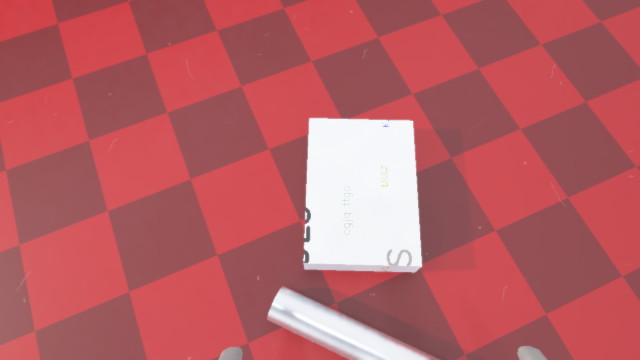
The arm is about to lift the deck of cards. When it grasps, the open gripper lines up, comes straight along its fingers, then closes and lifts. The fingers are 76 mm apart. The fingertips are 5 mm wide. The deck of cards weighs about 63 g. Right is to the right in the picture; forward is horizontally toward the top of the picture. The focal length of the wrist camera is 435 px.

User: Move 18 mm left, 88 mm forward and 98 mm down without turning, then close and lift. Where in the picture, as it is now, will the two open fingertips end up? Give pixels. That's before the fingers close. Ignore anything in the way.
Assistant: (248, 186) and (384, 185)

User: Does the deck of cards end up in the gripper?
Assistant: No.

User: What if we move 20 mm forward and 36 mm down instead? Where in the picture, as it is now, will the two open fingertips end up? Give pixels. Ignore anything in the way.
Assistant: (261, 295) and (467, 295)
